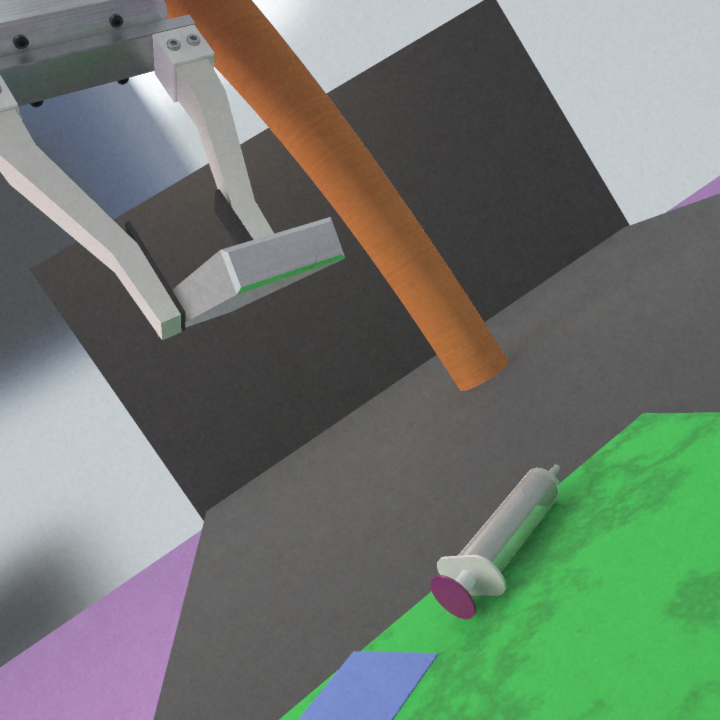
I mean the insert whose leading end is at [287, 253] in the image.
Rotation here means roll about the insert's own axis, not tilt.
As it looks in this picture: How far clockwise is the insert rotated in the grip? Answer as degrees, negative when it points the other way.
5
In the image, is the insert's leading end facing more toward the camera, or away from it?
toward
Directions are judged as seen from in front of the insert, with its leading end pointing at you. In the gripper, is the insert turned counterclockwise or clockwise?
clockwise
